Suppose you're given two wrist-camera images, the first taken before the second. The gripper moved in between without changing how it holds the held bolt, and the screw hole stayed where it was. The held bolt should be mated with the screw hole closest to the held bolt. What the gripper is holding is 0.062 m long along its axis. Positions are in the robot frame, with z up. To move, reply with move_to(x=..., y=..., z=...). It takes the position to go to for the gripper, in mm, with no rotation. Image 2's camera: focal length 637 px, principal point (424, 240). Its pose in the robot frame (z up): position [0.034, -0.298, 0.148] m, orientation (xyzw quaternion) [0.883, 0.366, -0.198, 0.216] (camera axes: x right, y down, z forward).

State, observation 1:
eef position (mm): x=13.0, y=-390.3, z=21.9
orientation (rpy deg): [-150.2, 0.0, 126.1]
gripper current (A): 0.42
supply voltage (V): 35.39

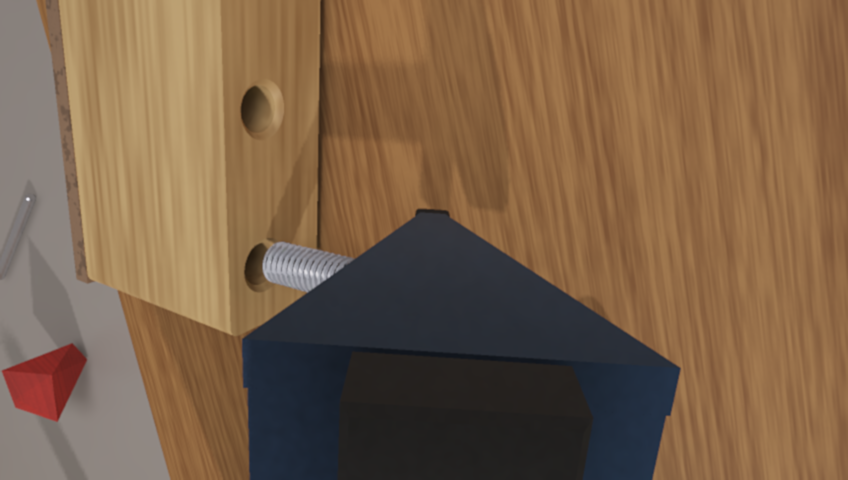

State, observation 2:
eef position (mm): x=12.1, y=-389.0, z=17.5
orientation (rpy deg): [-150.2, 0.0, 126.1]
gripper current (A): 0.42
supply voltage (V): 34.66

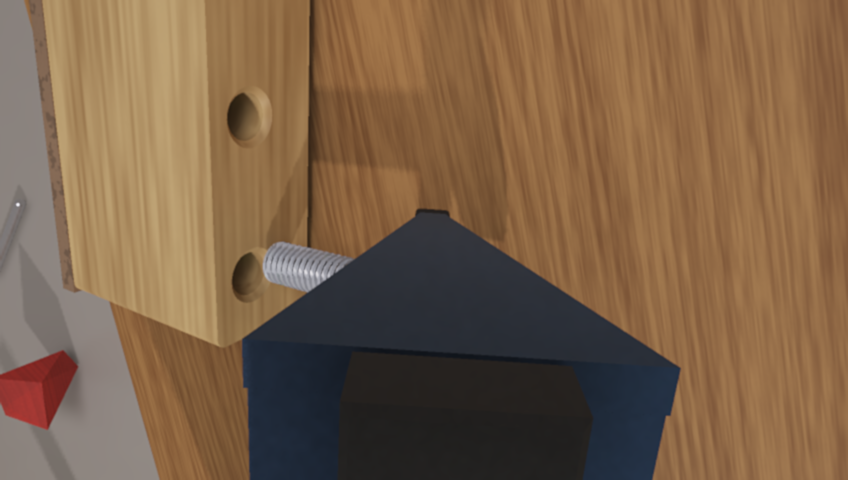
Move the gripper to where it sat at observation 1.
move_to(x=13.0, y=-390.3, z=21.9)
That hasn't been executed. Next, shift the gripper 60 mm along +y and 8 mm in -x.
move_to(x=4.1, y=-329.0, z=17.5)
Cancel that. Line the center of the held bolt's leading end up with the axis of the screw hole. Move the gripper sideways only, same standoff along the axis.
move_to(x=13.5, y=-391.0, z=24.4)
